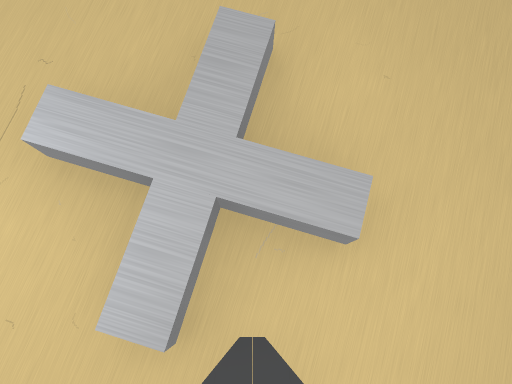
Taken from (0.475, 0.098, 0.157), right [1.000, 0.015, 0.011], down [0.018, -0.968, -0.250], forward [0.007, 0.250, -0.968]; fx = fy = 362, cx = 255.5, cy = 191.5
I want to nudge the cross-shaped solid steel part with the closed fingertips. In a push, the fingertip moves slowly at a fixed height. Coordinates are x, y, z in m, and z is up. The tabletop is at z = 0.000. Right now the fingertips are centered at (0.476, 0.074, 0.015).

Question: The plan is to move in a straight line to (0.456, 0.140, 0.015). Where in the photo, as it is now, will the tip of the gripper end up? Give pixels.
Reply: (205, 179)

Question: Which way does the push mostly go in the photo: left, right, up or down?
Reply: up

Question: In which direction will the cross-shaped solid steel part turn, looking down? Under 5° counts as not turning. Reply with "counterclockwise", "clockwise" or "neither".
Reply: neither
